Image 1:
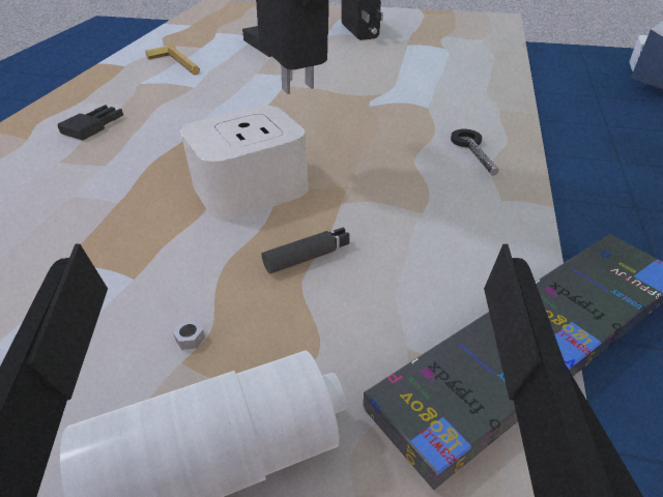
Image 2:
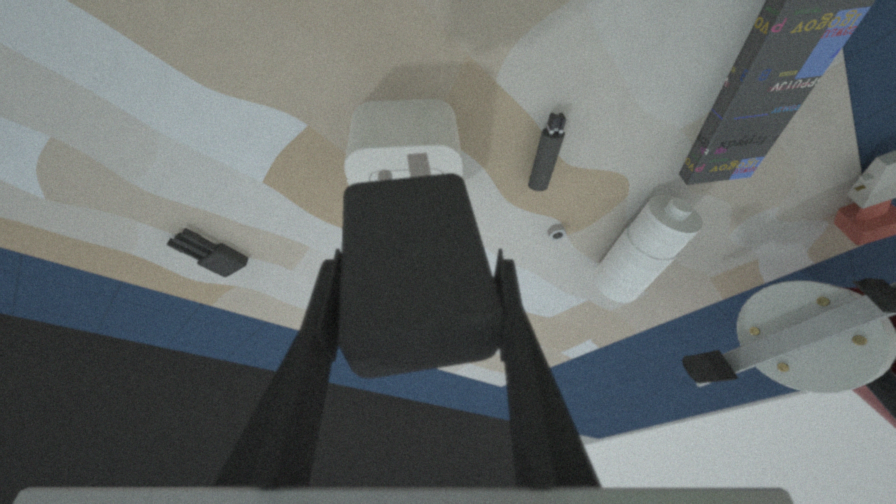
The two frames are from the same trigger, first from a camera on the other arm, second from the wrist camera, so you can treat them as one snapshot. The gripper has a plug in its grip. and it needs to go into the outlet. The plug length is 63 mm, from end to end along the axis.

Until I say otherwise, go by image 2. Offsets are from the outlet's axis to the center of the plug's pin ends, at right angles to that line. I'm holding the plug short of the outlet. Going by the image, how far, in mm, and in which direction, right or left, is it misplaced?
2.3 mm, left
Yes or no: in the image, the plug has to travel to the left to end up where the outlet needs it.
No
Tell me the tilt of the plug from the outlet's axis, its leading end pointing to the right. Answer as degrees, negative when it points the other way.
-5
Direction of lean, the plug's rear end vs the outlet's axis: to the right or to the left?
Right
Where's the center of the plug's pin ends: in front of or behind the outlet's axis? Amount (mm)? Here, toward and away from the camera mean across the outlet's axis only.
In front, 25.8 mm
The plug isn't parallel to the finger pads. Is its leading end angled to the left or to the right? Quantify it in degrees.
Left, 9 deg
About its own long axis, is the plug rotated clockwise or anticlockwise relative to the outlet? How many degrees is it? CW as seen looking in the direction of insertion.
0 deg
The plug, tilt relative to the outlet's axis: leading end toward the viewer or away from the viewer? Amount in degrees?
Away, 1 deg
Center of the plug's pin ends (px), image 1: [293, 84]
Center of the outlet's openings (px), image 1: [248, 129]
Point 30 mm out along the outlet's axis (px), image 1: [240, 69]
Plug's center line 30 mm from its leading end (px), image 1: [291, 22]
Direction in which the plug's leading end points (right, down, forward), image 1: [-0.03, 0.72, 0.70]
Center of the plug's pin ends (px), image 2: [402, 172]
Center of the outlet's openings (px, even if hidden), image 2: [409, 196]
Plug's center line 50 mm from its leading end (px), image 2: [419, 300]
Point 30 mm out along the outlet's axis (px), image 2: [409, 252]
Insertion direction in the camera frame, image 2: [-0.07, -0.77, 0.63]
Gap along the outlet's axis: 17.2 mm
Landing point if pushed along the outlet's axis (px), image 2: [402, 141]
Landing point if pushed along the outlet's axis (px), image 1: [295, 117]
